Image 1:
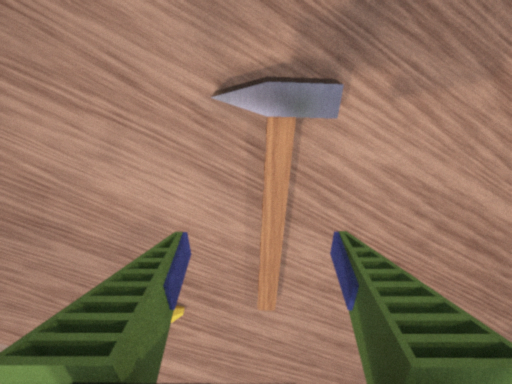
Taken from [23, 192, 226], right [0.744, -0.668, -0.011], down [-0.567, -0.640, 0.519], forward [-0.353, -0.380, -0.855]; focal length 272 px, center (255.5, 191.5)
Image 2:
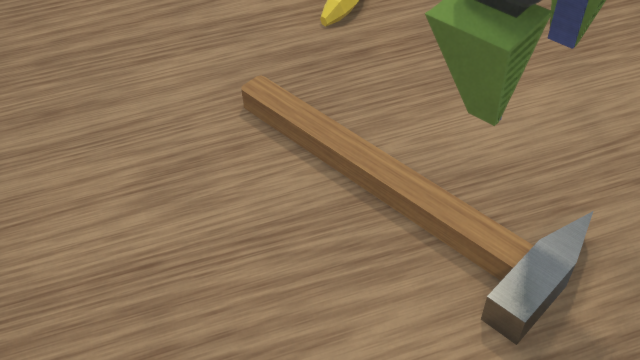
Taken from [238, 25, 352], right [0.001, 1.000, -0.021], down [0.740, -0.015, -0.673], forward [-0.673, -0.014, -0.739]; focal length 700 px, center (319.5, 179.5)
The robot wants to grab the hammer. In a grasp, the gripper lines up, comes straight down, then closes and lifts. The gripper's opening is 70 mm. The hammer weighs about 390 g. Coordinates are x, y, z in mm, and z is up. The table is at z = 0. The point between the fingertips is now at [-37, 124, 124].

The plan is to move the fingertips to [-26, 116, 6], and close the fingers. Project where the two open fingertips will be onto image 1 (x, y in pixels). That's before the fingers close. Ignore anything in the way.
[235, 148] and [316, 148]

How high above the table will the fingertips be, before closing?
6 mm

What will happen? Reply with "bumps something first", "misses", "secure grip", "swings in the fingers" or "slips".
secure grip
